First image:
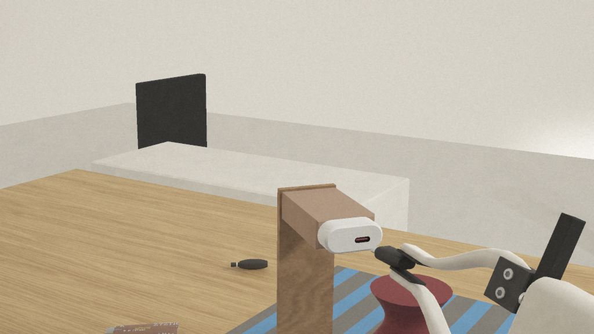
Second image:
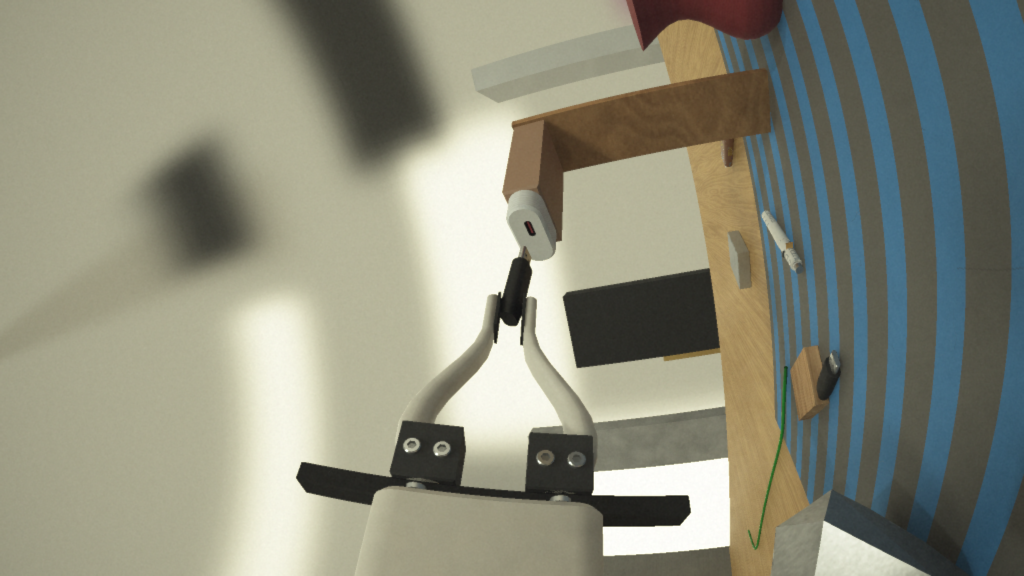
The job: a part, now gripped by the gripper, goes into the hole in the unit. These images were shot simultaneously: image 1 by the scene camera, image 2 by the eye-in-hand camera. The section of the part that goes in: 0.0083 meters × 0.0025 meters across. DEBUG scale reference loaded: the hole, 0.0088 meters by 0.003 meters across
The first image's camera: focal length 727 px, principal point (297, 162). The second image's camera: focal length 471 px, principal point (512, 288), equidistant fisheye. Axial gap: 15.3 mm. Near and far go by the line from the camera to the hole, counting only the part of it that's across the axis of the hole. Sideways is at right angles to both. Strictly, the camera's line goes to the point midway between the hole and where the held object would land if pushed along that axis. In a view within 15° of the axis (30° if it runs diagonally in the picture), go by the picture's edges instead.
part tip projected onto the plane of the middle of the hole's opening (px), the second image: (528, 226)
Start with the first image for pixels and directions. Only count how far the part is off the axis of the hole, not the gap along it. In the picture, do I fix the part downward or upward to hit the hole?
Fix it downward in the picture.
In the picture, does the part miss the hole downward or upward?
It misses upward in the picture.
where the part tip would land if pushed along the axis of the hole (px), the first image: (364, 239)
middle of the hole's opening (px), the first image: (362, 239)
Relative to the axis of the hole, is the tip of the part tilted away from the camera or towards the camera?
away
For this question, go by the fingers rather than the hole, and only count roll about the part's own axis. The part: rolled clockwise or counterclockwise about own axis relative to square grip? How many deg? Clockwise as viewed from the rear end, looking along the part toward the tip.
counterclockwise, 21°
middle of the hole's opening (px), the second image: (530, 228)
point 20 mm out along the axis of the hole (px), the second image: (526, 263)
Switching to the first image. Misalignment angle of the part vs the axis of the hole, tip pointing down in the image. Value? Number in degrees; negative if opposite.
5
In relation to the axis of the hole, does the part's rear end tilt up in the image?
yes
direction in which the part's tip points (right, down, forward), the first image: [-0.31, -0.10, 0.94]
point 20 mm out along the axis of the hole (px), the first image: (379, 252)
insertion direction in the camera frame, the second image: [0.10, -0.76, 0.65]
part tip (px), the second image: (526, 252)
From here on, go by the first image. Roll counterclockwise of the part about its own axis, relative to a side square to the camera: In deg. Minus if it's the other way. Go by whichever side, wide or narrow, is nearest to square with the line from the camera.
29
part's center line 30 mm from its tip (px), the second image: (509, 315)
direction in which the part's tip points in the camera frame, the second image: [0.21, -0.79, 0.58]
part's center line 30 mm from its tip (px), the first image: (405, 262)
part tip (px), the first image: (377, 249)
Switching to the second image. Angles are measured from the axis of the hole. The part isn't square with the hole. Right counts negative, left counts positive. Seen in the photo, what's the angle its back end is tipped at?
6°
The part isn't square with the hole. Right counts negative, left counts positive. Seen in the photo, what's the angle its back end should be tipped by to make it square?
-6°
